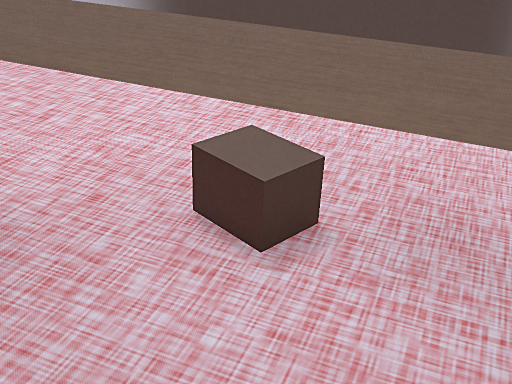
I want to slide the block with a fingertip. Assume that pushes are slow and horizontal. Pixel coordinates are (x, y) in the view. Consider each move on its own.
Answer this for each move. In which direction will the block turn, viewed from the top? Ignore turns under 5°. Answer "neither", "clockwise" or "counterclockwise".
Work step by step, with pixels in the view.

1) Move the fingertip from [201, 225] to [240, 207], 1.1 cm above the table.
Center of mass: [256, 184]
The line of the push goes through the center of mass.
That leaves almost no lever to turn it.
Answer: neither

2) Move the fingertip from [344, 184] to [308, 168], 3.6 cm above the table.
Center of mass: [256, 184]
Looking along the push, its line passes 2.0 cm right of the center of mass.
Pushing on the right turns it counterclockwise.
Answer: counterclockwise

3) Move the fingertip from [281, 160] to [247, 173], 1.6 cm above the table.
Center of mass: [256, 184]
Looking along the push, its line passes 2.3 cm right of the center of mass.
Pushing on the right turns it counterclockwise.
Answer: counterclockwise

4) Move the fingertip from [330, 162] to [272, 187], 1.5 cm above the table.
Center of mass: [256, 184]
Looking along the push, its line passes 0.1 cm right of the center of mass.
That leaves almost no lever to turn it.
Answer: neither

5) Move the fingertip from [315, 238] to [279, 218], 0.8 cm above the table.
Center of mass: [256, 184]
The line of the push goes through the center of mass.
That leaves almost no lever to turn it.
Answer: neither

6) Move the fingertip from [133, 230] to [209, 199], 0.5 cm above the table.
Center of mass: [256, 184]
Looking along the push, its line passes 2.8 cm left of the center of mass.
Pushing on the left turns it clockwise.
Answer: clockwise
